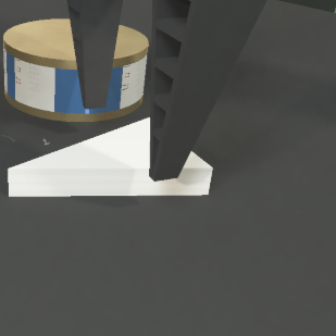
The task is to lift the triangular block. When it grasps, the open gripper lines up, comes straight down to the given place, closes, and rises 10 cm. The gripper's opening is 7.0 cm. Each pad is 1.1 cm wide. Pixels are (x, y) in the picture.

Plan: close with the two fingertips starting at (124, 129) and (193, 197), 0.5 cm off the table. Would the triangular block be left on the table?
No.
